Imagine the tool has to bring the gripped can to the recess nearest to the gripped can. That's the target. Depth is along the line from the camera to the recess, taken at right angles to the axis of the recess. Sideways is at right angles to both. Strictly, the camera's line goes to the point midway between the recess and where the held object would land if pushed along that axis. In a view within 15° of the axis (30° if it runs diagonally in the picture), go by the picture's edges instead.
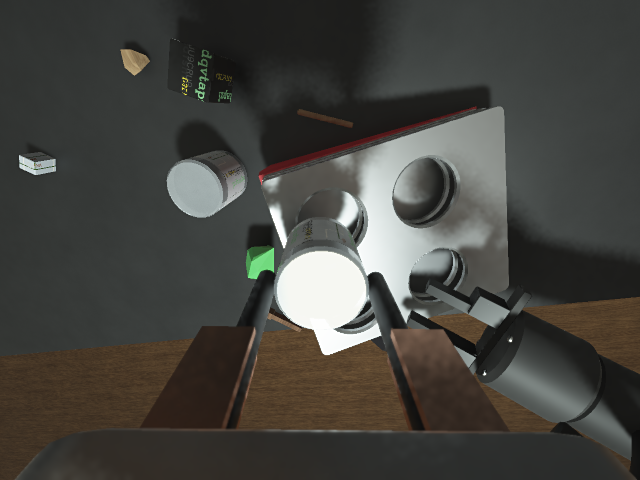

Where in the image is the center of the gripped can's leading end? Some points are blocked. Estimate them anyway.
(320, 249)

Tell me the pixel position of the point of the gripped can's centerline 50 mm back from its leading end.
(321, 281)

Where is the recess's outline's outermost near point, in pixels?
(315, 195)

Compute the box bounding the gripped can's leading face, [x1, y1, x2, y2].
[288, 218, 352, 278]

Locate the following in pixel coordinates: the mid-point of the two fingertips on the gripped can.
(321, 280)

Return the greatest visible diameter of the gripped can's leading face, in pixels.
64 px

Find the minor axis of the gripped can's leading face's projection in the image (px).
59 px

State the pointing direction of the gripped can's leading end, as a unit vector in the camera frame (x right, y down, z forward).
[-0.01, -0.34, 0.94]

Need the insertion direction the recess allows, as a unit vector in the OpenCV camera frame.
[-0.18, -0.34, 0.93]

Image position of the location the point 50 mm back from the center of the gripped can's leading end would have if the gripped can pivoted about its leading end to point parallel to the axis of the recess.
(335, 281)

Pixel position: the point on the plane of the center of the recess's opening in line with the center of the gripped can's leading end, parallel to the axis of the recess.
(316, 242)

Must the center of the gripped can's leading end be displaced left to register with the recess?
no

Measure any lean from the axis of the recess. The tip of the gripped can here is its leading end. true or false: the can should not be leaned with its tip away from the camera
true

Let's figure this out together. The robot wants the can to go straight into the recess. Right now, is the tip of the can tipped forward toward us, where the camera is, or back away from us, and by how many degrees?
Back away from us, 5 degrees.

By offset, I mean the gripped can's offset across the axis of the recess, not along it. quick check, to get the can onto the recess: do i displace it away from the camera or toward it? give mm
toward the camera, 5.7 mm

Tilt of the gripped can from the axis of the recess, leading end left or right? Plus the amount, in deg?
right, 8°
